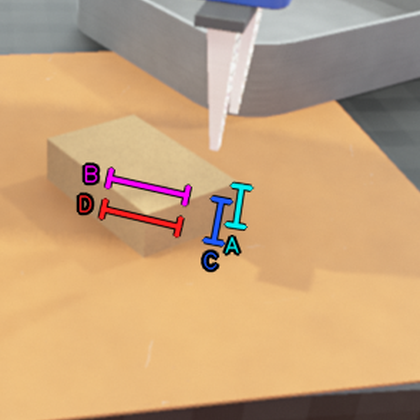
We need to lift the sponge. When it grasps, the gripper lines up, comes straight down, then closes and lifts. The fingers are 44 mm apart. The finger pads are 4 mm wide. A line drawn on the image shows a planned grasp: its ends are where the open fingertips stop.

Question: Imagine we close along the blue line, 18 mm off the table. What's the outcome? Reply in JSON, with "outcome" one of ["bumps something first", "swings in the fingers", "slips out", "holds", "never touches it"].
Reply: {"outcome": "bumps something first"}
